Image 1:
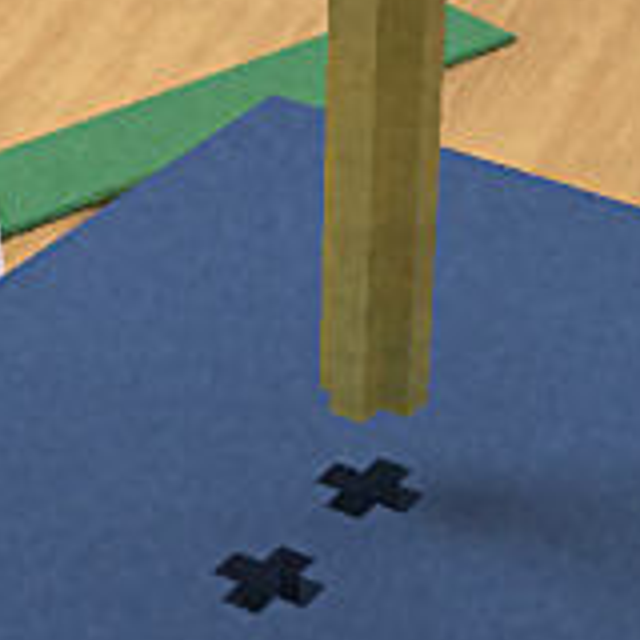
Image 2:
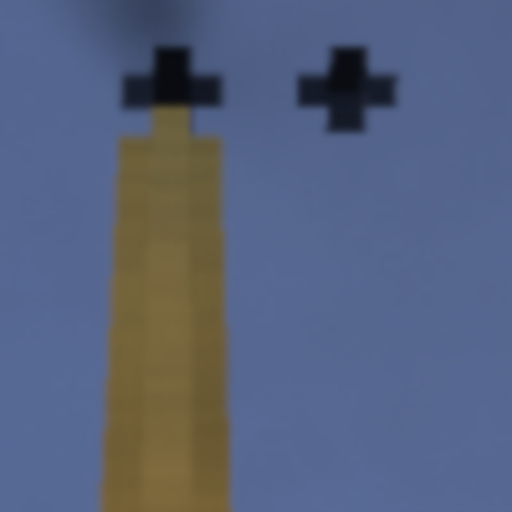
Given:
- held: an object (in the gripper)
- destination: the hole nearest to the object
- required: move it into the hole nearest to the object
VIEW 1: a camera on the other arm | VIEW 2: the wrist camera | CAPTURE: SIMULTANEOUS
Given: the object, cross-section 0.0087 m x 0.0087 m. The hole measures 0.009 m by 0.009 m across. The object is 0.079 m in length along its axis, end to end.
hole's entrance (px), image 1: (369, 487)
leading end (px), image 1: (373, 394)
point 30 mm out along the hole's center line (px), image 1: (378, 182)
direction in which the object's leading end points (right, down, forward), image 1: [-0.07, 0.85, 0.52]
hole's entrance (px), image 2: (172, 91)
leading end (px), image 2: (169, 153)
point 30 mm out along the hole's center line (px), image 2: (167, 308)
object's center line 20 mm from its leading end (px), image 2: (168, 302)
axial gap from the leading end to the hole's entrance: 10 mm
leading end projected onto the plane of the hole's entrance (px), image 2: (170, 90)
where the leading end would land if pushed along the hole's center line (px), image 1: (370, 487)
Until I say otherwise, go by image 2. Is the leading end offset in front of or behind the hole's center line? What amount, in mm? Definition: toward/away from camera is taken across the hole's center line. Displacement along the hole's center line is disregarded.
0 mm
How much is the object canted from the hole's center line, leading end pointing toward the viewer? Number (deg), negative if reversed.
0
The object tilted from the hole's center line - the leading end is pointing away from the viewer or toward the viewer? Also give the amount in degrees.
0°
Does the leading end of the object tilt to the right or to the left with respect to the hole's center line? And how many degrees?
0°
